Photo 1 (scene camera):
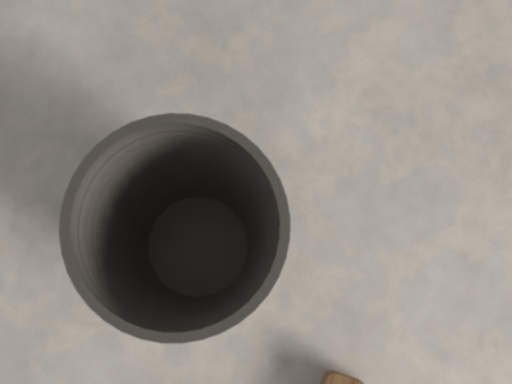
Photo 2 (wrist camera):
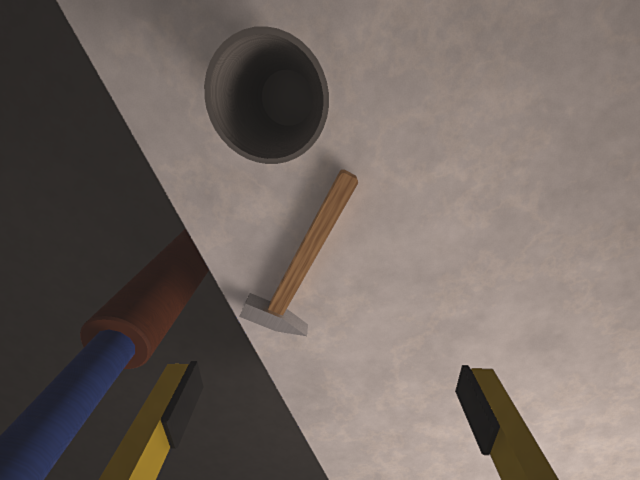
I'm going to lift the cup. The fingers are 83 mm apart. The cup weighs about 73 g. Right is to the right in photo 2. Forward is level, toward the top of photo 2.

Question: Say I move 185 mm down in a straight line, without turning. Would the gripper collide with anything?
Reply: No.
